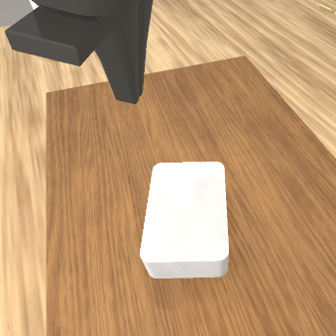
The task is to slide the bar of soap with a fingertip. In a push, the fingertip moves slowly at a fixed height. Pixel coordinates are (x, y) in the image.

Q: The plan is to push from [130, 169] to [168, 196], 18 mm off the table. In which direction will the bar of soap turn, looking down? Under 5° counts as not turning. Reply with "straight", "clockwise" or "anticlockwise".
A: clockwise
